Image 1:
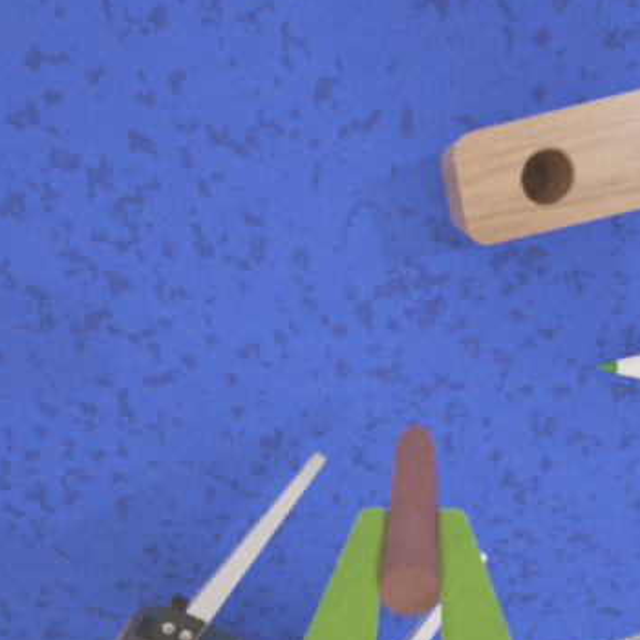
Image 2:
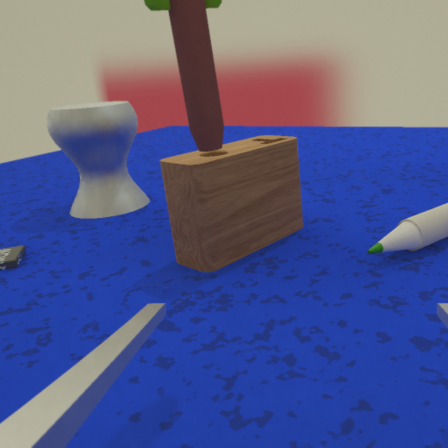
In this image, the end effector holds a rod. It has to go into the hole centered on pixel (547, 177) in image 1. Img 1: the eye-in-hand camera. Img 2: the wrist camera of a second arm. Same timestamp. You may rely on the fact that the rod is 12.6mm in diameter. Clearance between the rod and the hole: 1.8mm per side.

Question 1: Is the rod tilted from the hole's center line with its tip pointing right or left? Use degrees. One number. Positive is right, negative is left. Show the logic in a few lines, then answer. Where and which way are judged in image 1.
Tip at (415, 437)
50 mm back along its center line: (412, 524)
If it were straight, that would be at (420, 524)
The difference has a component of 8.5 px left
At about 4.09 px/mm, that's 8.5 / 4.09 = 2.1 mm
Its back end leans asin(2.1 / 50) = 2° that way, so its tip points right
=> 2
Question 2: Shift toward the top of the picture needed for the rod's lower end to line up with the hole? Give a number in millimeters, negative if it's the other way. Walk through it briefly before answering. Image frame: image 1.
Tip at (415, 437), hole at (547, 177)
Gap along the axis ≈ 17.6 mm
Pushed straight in, it lands at (414, 415)
Its miss has a component of 236.3 px toward the bottom of the picture
Scale that way ≈ 3.0 px/mm
Offset = 236.3 / 3.0 = 78.8 mm
=> 78.8
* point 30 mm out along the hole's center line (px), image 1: (576, 176)
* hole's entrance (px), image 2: (214, 153)
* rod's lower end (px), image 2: (210, 148)
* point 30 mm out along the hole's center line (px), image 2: (207, 98)
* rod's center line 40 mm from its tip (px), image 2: (191, 35)
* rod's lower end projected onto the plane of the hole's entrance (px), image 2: (216, 194)
